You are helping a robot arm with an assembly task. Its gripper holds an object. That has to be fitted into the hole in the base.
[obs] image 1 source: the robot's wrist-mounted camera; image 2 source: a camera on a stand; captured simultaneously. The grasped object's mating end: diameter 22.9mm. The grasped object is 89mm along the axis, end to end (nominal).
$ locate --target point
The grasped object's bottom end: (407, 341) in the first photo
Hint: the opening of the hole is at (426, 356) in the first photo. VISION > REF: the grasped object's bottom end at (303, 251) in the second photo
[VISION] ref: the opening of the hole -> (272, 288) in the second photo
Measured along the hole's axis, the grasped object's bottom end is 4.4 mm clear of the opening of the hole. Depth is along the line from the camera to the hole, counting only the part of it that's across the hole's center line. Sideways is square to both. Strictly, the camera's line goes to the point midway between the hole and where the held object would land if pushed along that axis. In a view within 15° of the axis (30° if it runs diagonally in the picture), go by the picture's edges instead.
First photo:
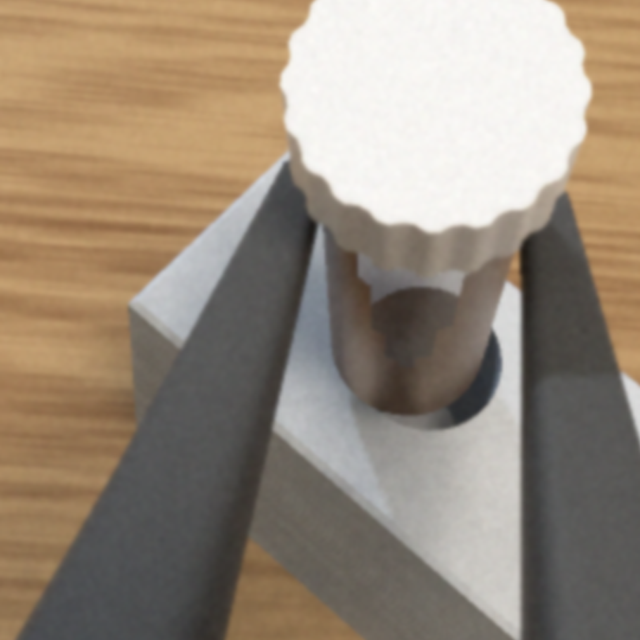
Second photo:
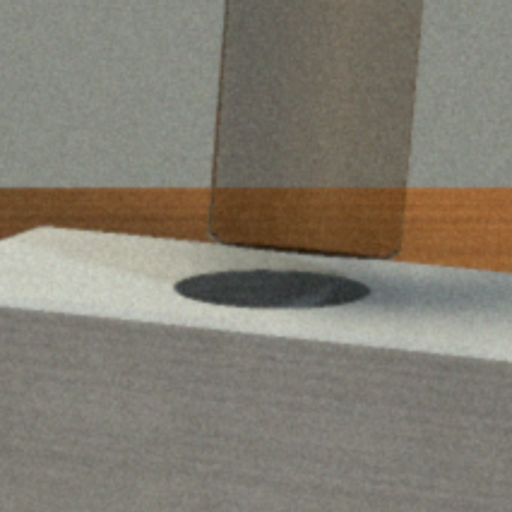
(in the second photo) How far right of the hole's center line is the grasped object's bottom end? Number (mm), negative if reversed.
3.6
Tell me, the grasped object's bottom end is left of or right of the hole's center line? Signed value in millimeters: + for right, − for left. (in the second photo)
3.6
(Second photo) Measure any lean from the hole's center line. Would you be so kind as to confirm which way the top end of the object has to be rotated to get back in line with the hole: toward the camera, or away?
Toward
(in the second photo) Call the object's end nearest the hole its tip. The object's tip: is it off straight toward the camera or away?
Toward, by 8°.
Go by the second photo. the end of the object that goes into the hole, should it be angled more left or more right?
right
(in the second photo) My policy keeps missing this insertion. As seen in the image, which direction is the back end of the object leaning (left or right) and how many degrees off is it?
Right, 4 degrees
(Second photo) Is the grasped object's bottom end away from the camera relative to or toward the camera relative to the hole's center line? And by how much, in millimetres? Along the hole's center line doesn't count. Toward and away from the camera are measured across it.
away, 0.6 mm
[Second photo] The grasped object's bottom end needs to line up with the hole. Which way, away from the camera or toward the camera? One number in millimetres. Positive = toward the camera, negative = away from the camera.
0.6
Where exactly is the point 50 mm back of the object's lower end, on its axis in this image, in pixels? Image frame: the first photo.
(419, 228)
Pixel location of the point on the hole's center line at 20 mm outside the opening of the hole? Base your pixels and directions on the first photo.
(448, 304)
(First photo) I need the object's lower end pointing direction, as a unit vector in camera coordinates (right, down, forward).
[0.00, 0.38, 0.92]
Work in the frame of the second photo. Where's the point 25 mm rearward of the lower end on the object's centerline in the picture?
(321, 33)
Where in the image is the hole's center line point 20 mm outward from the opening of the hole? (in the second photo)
(273, 116)
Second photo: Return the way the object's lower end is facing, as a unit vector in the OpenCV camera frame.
[-0.09, 0.97, 0.23]
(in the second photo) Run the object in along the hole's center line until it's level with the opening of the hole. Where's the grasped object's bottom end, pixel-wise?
(302, 288)
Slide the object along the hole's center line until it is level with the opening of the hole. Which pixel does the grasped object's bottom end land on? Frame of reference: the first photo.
(403, 352)
